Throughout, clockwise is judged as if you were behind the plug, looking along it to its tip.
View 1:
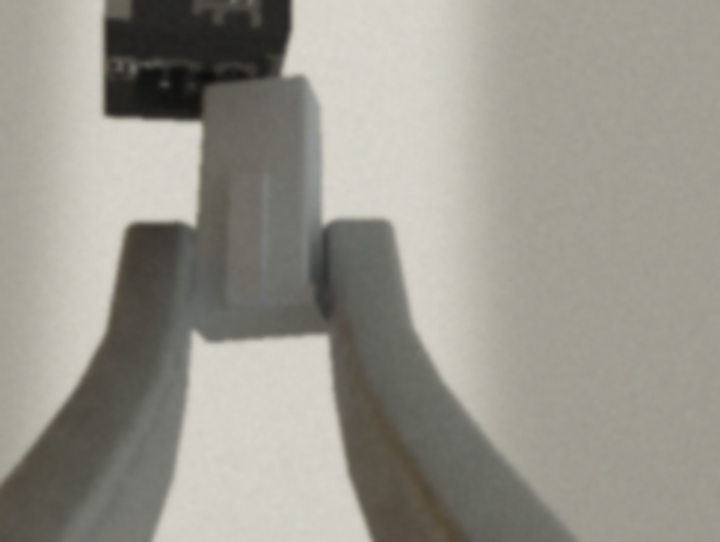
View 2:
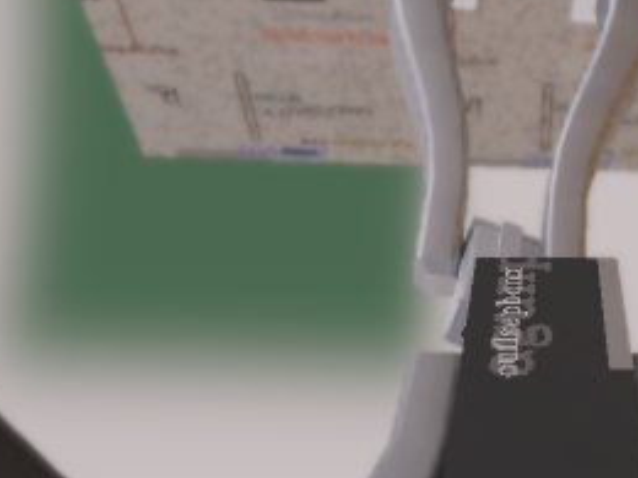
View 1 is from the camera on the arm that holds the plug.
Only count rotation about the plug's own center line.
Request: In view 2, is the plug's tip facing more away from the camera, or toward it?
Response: toward
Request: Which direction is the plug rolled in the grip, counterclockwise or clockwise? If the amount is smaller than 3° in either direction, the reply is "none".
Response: counterclockwise
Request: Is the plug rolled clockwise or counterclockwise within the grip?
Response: counterclockwise
